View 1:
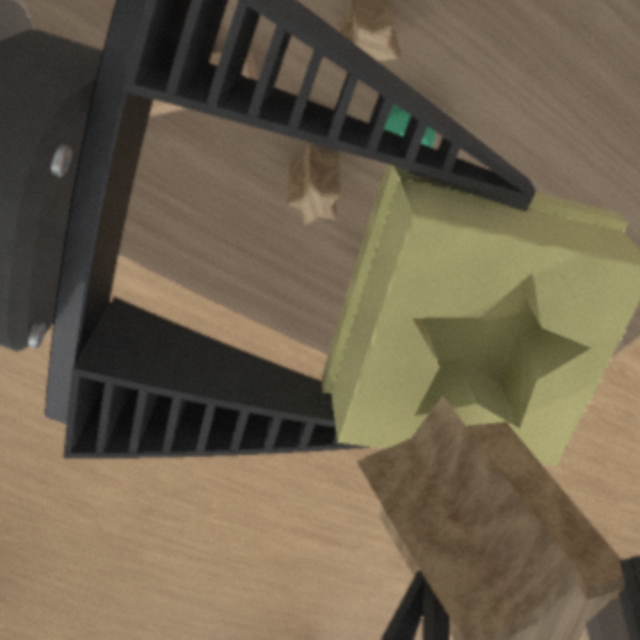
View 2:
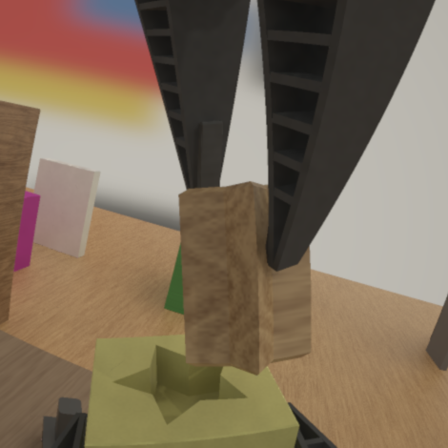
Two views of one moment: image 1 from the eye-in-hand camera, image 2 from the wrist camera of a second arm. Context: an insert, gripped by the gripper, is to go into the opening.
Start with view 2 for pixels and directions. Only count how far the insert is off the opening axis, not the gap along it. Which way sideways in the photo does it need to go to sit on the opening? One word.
left
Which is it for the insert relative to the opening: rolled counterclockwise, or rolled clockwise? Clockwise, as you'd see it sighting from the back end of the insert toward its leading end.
counterclockwise
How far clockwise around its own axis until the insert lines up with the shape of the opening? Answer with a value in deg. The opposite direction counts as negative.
12
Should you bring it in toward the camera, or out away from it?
Out away from it
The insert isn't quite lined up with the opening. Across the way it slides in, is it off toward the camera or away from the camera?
toward
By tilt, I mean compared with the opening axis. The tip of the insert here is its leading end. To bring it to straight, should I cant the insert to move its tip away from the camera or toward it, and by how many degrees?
Tip away from the camera, 17°
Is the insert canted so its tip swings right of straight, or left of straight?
Right
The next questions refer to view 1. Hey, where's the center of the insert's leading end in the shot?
x=428, y=455
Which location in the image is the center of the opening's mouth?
x=495, y=360
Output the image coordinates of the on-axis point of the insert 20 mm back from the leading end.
x=485, y=537
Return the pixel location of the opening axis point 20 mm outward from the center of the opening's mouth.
x=525, y=429
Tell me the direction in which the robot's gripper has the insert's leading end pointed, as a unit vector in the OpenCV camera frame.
[-0.49, -0.46, 0.75]
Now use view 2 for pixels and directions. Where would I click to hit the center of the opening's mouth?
x=182, y=378
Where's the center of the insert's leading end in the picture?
x=246, y=357
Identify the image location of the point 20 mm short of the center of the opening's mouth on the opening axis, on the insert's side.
x=182, y=314
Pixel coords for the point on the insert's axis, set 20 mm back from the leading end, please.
x=244, y=275
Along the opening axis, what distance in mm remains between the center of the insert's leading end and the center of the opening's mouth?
13 mm
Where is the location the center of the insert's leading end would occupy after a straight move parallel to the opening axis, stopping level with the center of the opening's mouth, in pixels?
x=242, y=398
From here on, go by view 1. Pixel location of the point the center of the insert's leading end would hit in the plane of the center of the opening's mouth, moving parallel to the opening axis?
x=416, y=409
